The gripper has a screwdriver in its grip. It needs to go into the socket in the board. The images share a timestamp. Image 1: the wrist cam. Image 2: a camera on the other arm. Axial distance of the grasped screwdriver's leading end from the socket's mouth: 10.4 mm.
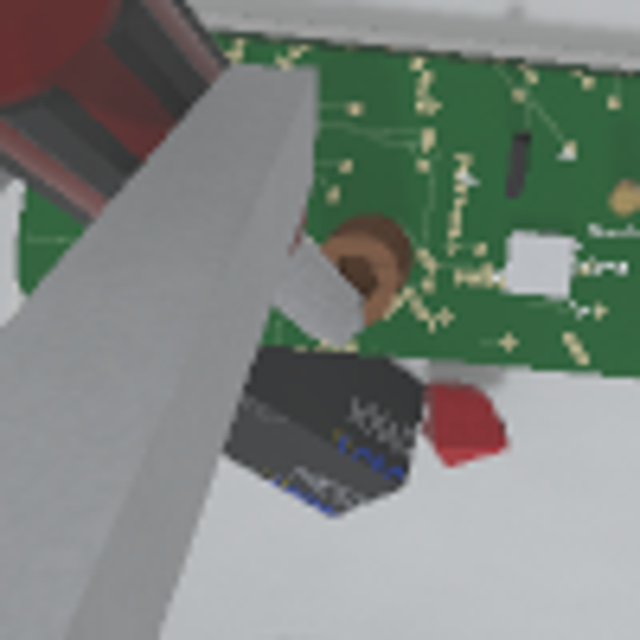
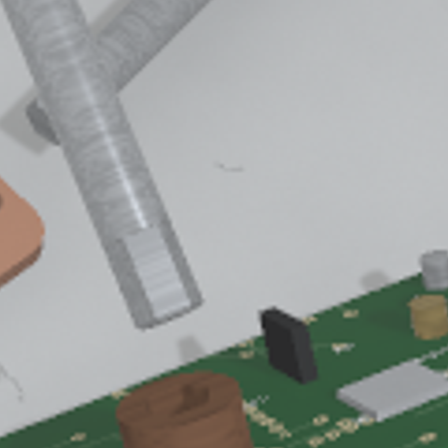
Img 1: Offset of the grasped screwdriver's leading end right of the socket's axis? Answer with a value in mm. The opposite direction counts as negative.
+0.6
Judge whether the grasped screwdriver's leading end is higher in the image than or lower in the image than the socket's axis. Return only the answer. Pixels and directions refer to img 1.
lower
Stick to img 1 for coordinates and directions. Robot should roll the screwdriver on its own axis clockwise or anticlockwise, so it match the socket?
anticlockwise
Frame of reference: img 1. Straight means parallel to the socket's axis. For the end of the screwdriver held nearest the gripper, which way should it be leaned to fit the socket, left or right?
left
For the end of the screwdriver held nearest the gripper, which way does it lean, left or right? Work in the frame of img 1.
right
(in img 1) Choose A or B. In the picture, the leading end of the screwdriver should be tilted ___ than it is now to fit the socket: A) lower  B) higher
B
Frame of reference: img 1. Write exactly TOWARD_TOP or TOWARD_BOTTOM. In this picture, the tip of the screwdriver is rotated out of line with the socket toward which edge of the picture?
TOWARD_BOTTOM
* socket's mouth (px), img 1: (352,281)
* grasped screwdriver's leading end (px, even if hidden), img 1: (339,318)
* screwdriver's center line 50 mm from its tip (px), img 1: (273,254)
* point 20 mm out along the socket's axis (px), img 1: (318,327)
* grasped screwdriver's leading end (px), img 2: (171,318)
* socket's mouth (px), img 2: (177,399)
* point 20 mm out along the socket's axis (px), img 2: (138,237)
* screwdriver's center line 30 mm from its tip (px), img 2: (69,72)
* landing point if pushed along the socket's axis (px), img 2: (191,402)
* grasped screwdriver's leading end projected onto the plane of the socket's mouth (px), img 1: (355,295)
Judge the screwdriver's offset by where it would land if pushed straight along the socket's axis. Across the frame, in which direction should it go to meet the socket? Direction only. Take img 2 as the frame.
left
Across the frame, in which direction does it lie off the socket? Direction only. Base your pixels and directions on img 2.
right
